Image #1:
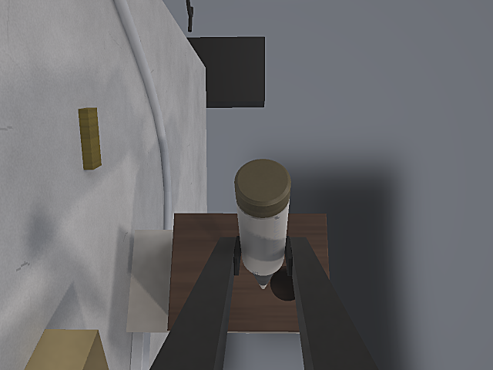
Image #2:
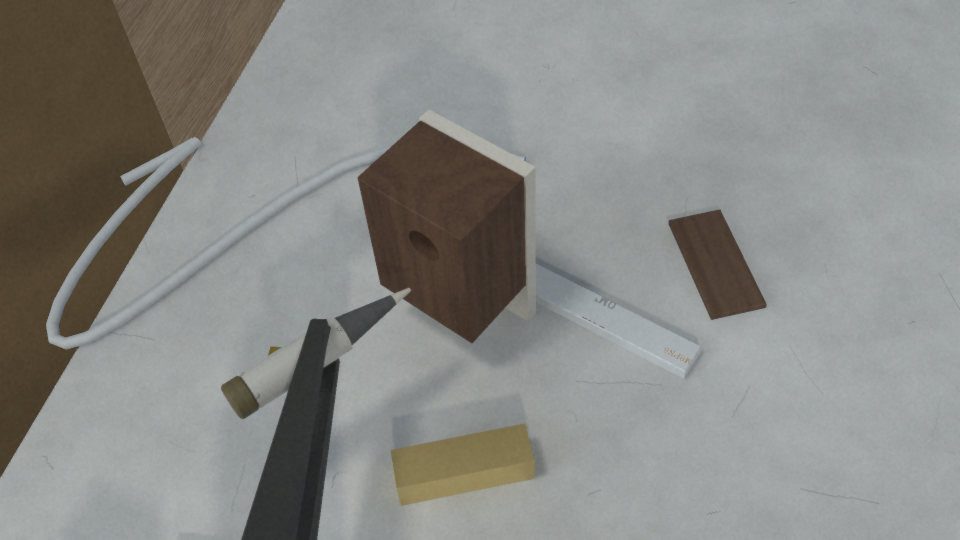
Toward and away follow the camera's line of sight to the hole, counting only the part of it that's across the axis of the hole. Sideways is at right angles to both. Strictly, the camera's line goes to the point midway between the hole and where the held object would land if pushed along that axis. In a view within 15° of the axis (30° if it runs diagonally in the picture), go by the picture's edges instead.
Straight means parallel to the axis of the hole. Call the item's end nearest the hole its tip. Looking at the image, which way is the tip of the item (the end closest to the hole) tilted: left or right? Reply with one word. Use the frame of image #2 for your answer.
right
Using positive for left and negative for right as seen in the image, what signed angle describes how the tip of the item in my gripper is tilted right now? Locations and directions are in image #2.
-12°
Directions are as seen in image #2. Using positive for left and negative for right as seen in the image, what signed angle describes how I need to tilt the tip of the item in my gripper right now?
12°
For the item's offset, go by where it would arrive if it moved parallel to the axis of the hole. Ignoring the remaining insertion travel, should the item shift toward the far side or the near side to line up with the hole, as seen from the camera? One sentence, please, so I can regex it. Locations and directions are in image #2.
It should shift toward the near side.
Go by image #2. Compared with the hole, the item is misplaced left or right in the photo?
Right
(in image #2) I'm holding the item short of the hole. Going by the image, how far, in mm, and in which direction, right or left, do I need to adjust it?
9.1 mm, left
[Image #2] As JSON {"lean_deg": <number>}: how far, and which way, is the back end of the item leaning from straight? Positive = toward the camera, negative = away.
{"lean_deg": -8}
